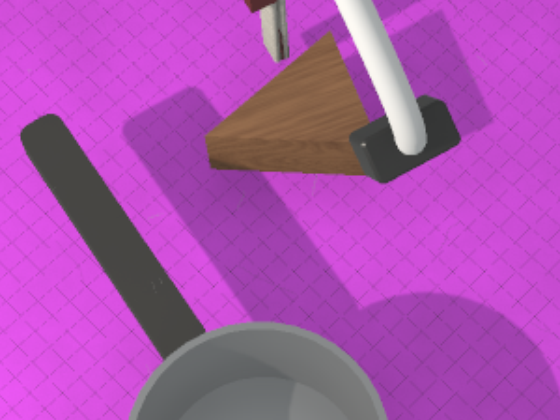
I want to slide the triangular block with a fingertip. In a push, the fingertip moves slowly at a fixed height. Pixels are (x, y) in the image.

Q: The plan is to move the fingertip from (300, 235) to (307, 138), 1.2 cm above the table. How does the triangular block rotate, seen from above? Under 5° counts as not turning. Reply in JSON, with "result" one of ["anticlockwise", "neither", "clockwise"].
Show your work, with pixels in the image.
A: In the image, it goes mostly up.
The center of mass is at (305, 119). Projected to the push's height, it's at (306, 126).
The push's line passes through the center of mass.
Pushing up, through the center of mass, slides it with almost no turn.
Answer: {"result": "neither"}
